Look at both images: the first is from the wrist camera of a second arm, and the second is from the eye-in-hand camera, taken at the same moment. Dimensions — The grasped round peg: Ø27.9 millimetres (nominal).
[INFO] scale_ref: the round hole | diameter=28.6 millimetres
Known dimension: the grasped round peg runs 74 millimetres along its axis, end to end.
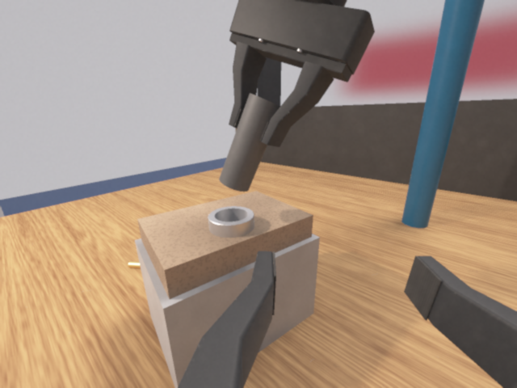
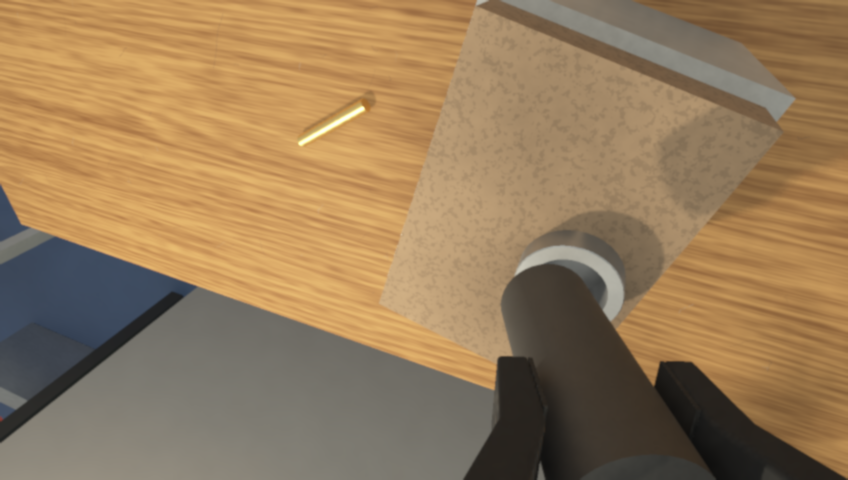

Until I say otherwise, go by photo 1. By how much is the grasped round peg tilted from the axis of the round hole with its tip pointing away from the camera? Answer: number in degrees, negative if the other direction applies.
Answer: 5
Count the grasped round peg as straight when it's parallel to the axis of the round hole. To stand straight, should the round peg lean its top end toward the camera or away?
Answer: away
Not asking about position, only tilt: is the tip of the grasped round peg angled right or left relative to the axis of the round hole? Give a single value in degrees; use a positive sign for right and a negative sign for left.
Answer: -22
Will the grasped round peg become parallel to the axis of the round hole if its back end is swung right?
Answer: No
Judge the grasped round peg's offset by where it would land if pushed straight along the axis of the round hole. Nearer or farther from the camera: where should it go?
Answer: nearer
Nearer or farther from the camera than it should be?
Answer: farther
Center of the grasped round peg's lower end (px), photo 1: (234, 184)
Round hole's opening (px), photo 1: (231, 214)
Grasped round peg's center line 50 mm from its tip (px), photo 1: (255, 129)
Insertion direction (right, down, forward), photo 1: [0.01, 0.95, 0.32]
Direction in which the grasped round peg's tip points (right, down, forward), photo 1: [-0.38, 0.86, 0.33]
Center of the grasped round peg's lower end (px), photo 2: (544, 303)
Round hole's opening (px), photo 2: (566, 291)
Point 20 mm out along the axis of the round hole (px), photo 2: (559, 327)
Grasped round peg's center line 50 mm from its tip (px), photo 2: (594, 416)
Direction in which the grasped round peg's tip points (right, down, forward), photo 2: [0.02, -0.36, 0.93]
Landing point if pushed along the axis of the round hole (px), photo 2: (554, 262)
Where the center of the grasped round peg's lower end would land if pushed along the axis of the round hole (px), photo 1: (235, 208)
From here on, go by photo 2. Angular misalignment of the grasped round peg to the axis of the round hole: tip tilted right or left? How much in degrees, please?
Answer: Left, 19 degrees
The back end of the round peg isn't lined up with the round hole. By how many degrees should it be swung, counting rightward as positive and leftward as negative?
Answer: -19°
